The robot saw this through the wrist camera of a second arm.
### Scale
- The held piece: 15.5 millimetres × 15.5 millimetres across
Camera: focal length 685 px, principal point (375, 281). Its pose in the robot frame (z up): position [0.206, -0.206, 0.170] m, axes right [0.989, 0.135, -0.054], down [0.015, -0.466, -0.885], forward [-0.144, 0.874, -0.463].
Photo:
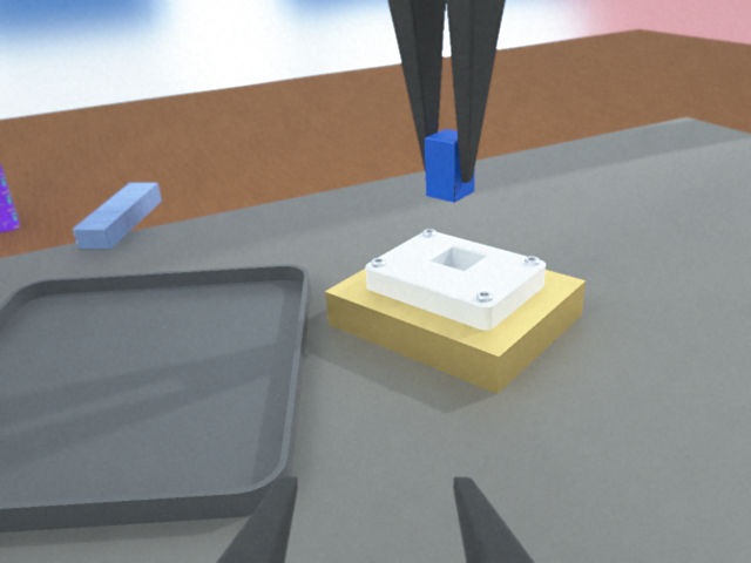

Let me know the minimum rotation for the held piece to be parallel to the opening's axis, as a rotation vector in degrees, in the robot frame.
[0, 0, 0]

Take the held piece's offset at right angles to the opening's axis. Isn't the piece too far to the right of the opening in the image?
No

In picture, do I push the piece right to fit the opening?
Yes

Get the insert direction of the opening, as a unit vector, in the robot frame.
[0.00, 0.00, -1.00]

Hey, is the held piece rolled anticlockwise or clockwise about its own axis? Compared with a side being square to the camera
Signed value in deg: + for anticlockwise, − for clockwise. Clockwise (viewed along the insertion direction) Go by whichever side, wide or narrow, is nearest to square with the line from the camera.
-35

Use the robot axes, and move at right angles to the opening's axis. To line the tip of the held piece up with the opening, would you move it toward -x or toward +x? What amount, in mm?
3.4 mm +x
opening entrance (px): (457, 256)
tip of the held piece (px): (450, 194)
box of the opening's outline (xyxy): [427, 244, 487, 270]
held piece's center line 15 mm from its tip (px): (449, 162)
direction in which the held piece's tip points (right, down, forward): [0.06, 0.88, 0.47]
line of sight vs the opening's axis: 64°
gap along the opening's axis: 30.8 mm
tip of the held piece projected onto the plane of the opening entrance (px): (450, 256)
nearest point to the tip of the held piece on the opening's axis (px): (457, 194)
